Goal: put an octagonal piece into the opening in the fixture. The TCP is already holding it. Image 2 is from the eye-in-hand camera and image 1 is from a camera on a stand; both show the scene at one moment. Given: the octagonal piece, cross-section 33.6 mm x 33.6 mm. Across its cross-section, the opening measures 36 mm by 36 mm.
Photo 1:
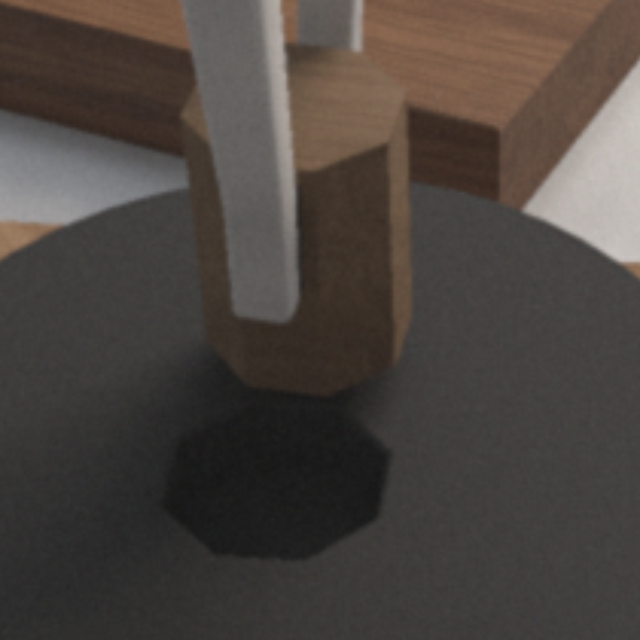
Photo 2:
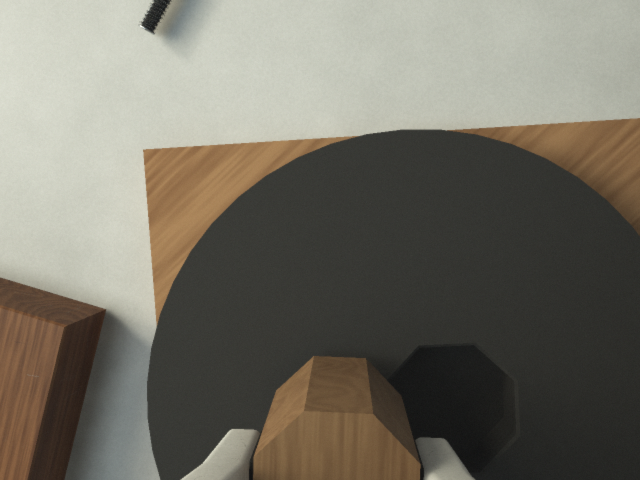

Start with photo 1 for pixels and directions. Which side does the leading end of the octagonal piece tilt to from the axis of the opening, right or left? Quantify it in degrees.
0°
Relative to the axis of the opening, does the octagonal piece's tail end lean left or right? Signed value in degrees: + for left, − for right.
0
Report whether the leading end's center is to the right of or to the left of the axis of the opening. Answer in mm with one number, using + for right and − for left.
8
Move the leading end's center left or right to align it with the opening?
left
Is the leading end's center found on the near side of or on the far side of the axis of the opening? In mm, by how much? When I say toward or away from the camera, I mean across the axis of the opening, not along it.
30 mm to the far side
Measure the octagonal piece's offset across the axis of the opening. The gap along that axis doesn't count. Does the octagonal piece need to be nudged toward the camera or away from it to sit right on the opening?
Toward it
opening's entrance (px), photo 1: (275, 476)
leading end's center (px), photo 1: (310, 327)
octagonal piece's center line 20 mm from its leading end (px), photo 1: (303, 238)
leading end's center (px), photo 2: (337, 418)
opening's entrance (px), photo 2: (450, 411)
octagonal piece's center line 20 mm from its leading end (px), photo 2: (336, 445)
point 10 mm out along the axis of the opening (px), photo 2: (456, 423)
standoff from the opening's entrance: 7 mm
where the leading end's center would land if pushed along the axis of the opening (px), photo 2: (337, 411)
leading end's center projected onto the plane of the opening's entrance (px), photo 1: (312, 355)
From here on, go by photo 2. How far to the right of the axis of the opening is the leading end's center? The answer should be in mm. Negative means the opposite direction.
-30
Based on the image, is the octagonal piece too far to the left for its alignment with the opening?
Yes
